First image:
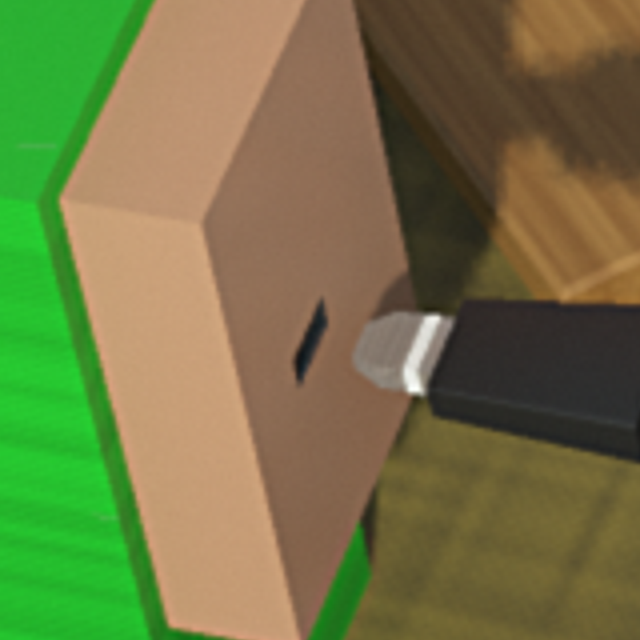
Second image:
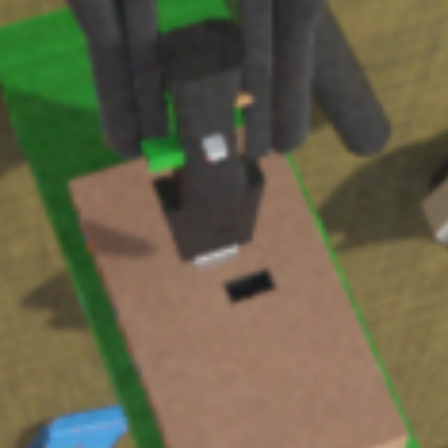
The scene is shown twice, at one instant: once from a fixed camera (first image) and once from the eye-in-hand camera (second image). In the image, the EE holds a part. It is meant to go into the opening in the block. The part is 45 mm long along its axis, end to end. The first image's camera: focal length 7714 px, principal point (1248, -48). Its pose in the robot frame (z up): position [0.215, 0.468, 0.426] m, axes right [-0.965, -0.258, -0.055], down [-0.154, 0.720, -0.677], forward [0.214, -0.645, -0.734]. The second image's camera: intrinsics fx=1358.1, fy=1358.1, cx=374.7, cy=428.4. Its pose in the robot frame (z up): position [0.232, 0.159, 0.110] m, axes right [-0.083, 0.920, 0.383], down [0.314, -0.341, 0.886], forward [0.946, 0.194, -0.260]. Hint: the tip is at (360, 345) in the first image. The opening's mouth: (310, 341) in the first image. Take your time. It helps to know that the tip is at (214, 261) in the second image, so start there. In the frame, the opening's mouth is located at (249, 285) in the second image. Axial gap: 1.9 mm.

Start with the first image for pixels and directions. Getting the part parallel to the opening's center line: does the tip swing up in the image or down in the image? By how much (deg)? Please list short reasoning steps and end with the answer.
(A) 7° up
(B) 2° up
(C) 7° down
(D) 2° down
Tip at (360, 345)
10 mm back along its center line: (506, 364)
If it were straight, that would be at (506, 371)
The difference has a component of 6.7 px up in the image
At about 15.55 px/mm, that's 6.7 / 15.55 = 0.4 mm
Its tail end leans asin(0.4 / 10) = 2° that way, so its tip points down in the image
Final answer: B

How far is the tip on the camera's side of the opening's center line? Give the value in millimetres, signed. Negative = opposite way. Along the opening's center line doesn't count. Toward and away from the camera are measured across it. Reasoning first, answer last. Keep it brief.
The first image: tip at (360, 345), opening at (310, 341)
The second image: tip at (214, 261), opening at (249, 285)
Let g be the gap along the axis, d the offset away from the first image's camera, and s the offset downward in the first image
s ≈ -0.3 mm
In the first image it looks 3.2 mm out along the axis: 0.95 g + 0.32 d = 3.2
In the second image it looks -4.0 mm across the axis (right is positive): -0.84 d + 0.54 s = -4.0
Solving: g = 1.8 mm, d = 4.6 mm
Final answer: -4.6
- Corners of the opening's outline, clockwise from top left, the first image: (321, 299), (326, 323), (300, 384), (294, 359)
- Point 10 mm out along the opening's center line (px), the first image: (457, 367)
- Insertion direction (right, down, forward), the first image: [-0.96, -0.15, 0.21]
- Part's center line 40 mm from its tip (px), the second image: (202, 82)
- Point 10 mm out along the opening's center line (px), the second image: (249, 247)
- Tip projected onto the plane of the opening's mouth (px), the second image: (214, 268)
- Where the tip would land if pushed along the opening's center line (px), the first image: (333, 341)

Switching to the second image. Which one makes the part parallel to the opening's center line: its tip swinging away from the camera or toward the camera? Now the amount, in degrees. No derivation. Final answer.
Toward, 3°

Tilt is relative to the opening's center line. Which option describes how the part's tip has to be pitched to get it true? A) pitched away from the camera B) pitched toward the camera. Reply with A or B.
B
